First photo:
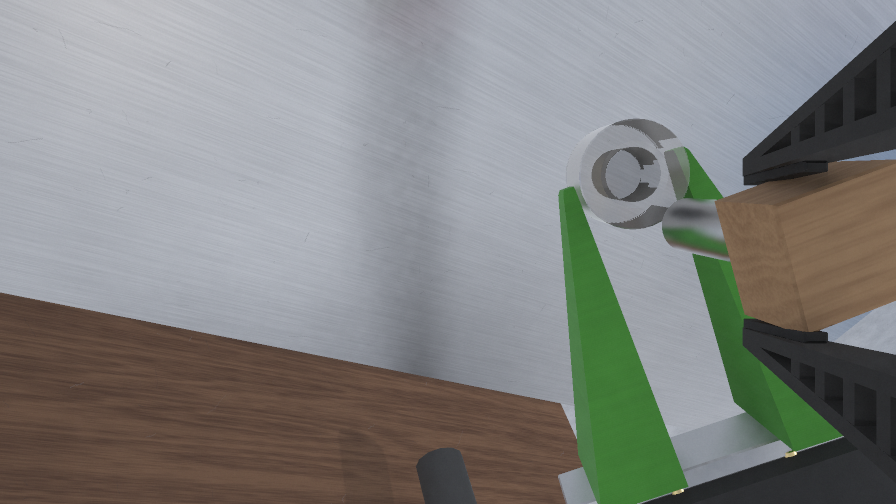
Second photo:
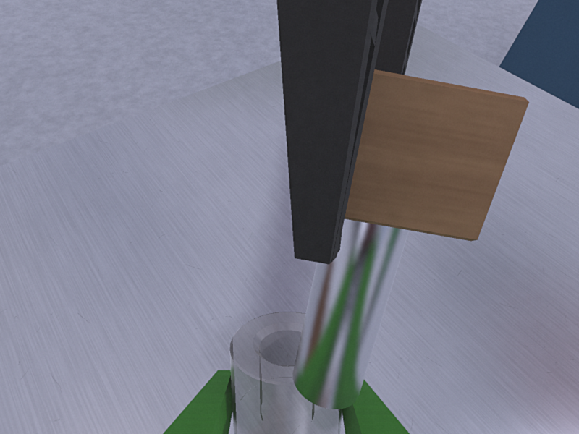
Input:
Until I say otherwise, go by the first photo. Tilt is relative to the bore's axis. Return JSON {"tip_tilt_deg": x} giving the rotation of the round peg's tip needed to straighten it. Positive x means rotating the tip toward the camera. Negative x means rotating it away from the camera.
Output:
{"tip_tilt_deg": -10}
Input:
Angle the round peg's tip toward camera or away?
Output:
away
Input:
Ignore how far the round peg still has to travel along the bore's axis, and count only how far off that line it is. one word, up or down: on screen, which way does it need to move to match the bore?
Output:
up
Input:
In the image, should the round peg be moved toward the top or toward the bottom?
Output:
Top
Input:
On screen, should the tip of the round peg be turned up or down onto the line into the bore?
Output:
up
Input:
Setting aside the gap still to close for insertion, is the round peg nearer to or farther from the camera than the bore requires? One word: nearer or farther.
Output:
farther
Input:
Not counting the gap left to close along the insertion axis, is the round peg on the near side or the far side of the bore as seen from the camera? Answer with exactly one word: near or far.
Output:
far
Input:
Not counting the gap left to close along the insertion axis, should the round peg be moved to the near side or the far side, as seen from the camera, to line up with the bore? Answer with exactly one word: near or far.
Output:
near
